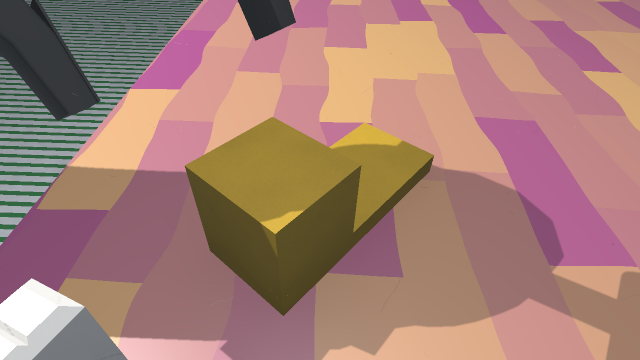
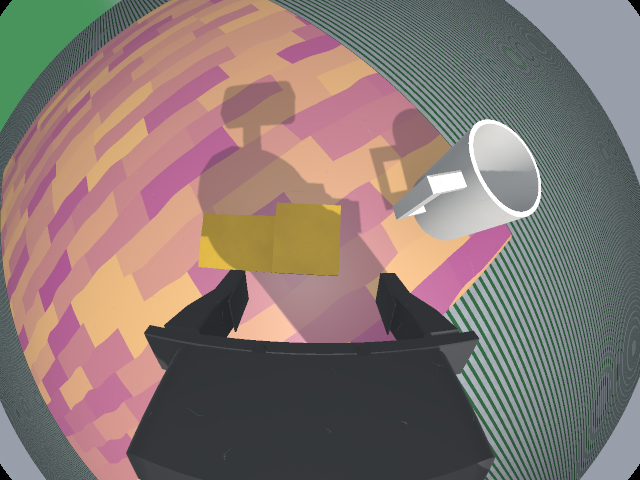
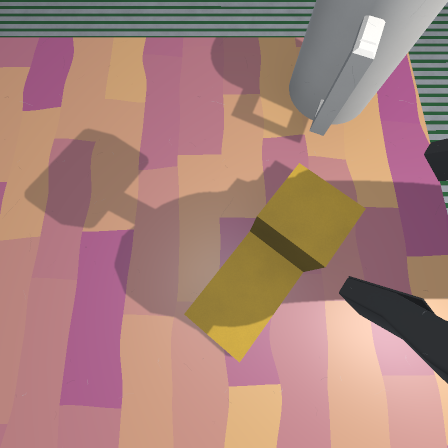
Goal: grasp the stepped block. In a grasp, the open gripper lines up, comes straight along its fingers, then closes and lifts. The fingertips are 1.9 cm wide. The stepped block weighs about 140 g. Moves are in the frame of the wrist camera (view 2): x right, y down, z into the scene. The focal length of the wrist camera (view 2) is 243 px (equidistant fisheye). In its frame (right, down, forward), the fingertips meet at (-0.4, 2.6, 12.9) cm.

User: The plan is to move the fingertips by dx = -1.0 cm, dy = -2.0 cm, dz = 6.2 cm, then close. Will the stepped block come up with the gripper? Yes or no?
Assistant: Yes

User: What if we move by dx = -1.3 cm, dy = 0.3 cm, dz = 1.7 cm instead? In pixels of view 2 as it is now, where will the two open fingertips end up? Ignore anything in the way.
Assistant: (235, 283) and (350, 286)

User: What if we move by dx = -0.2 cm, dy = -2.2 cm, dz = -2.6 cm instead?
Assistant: (224, 246) and (387, 249)
